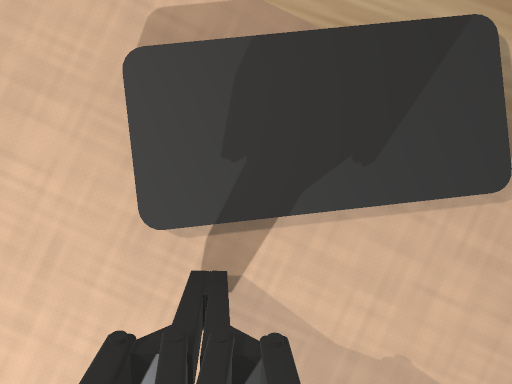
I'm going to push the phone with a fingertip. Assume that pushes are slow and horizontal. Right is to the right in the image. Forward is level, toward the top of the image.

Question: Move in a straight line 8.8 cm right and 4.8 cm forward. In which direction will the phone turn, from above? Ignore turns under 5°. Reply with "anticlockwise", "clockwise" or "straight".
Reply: anticlockwise

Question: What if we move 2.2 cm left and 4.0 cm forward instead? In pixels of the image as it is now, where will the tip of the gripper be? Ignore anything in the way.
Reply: (147, 179)

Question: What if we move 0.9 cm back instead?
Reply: (208, 312)

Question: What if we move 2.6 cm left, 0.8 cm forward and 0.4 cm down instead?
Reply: (139, 263)
